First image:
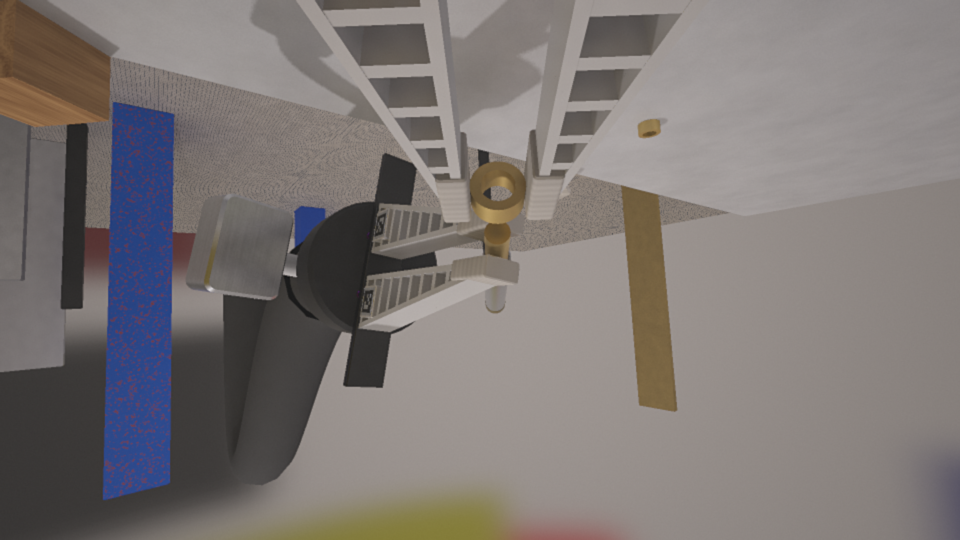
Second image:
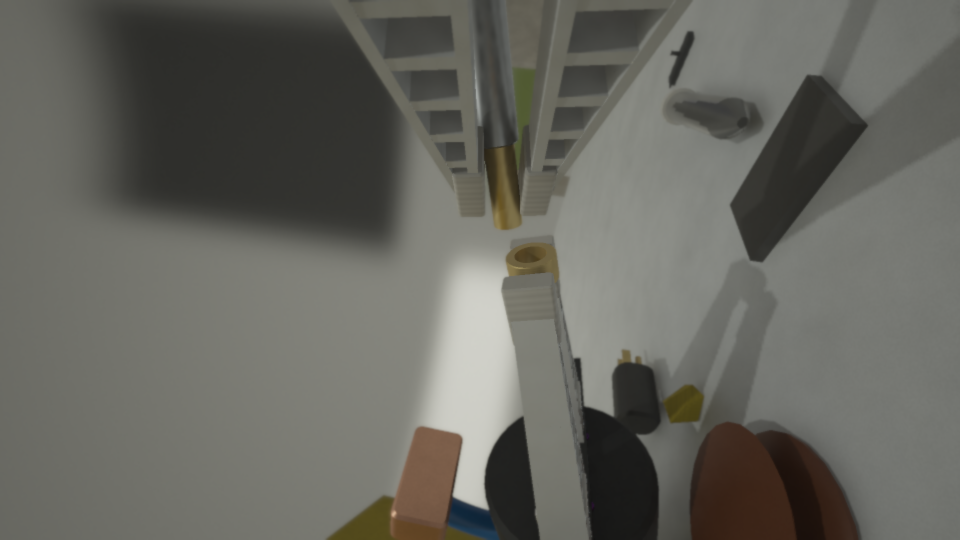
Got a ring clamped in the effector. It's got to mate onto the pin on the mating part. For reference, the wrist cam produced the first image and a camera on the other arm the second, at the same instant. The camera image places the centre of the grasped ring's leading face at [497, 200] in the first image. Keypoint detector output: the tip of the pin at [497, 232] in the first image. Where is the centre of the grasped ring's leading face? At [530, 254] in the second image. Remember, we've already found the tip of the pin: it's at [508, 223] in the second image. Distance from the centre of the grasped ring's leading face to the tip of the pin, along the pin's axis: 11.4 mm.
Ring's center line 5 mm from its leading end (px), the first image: [497, 191]
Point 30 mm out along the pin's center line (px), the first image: [498, 189]
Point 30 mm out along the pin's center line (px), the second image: [517, 301]
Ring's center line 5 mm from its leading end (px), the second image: [532, 267]
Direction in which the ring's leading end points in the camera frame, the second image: [-0.21, -0.84, -0.50]
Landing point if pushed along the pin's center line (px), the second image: [527, 222]
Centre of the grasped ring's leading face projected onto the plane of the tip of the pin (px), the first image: [497, 215]
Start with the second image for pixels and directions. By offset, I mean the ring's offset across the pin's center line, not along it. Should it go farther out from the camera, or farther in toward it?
Farther out from the camera, 1 mm.
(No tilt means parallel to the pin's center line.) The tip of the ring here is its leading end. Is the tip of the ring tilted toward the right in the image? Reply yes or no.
no
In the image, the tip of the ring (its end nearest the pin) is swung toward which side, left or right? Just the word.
left
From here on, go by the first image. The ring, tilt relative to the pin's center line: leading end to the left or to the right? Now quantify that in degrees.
0°
